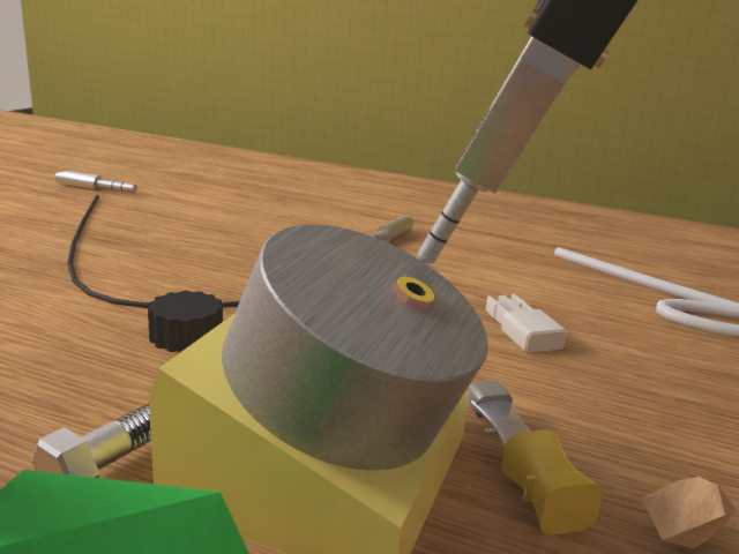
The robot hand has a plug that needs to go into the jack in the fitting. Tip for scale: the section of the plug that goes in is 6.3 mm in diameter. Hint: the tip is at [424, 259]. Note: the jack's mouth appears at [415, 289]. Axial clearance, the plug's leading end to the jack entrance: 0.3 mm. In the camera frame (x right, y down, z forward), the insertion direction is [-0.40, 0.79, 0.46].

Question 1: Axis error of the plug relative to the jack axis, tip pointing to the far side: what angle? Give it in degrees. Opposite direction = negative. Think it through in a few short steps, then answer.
If it were straight, the plug would be seen about 66° from end-on
It's seen about 69° from end-on
Its back end leans 69 - 66 = 3° to the far side, so its tip points to the near side
Final answer: -3
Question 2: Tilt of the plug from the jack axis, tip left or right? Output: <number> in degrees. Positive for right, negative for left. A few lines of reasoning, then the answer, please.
Tip at [424, 259]
20 mm back along its center line: [455, 208]
If it were straight, that would be at [452, 208]
The difference has a component of 2.8 px right
At about 3.22 px/mm, that's 2.8 / 3.22 = 0.9 mm
Its back end leans asin(0.9 / 20) = 3° that way, so its tip points left
Final answer: -3
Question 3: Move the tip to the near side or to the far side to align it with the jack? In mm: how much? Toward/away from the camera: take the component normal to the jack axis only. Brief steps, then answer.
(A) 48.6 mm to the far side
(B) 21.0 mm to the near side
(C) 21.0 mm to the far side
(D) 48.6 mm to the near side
Tip at [424, 259], jack at [415, 289]
Gap along the axis ≈ 0.3 mm
Pushed straight in, it lands at [424, 260]
Its miss has a component of 28.8 px to the far side
Scale that way ≈ 1.37 px/mm
Offset = 28.8 / 1.37 = 21.0 mm
Final answer: B
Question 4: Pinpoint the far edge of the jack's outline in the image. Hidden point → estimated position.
[418, 284]
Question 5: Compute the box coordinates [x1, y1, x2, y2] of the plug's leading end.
[418, 255, 430, 264]
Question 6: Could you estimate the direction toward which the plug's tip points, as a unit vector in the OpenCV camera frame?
[-0.45, 0.79, 0.41]
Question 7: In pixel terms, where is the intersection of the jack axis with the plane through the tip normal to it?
[416, 288]
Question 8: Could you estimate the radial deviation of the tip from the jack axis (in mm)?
21.2
